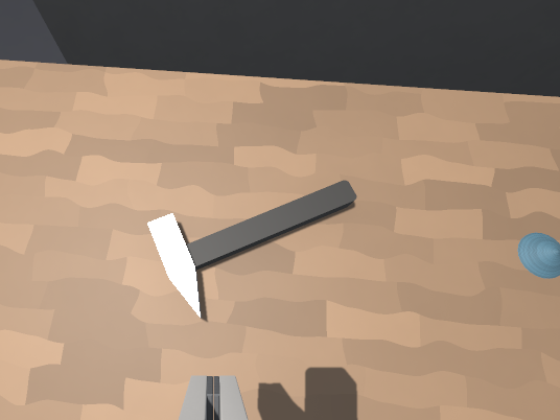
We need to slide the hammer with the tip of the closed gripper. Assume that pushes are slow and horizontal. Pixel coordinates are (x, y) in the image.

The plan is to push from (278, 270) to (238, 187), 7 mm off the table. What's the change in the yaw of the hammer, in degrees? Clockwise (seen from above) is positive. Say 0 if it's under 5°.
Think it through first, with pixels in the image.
In the image, it goes mostly up.
The center of mass is at (186, 255).
The push's line passes right of the center of mass.
Pushing up, right of the center of mass, turns it counterclockwise.
Answer: -43
